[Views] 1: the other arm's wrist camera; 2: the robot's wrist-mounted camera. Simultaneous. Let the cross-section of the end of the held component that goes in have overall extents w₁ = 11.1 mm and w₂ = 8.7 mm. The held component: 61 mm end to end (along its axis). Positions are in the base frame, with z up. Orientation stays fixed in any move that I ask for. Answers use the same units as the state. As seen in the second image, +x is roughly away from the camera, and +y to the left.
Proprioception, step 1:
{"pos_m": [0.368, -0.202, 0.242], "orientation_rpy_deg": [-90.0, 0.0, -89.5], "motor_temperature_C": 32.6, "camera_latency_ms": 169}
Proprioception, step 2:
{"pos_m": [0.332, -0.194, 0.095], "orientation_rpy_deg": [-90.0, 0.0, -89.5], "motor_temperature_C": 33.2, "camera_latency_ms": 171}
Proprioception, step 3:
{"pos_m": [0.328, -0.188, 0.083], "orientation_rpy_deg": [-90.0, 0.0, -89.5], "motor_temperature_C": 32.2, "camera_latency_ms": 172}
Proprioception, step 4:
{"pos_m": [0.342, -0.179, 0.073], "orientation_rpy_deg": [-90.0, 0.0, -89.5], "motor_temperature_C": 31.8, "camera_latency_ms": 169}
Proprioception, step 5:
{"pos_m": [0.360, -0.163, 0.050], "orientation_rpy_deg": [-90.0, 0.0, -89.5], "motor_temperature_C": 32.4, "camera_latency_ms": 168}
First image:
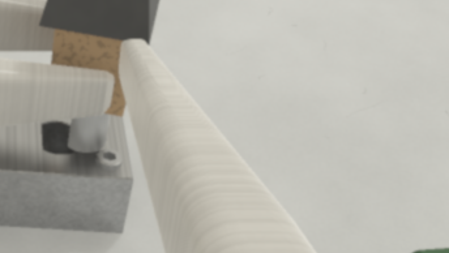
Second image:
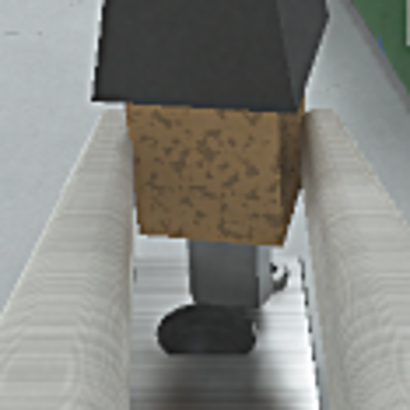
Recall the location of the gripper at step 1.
[0.368, -0.202, 0.242]

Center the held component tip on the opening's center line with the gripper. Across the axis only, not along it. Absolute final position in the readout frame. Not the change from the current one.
[0.354, -0.160, 0.050]
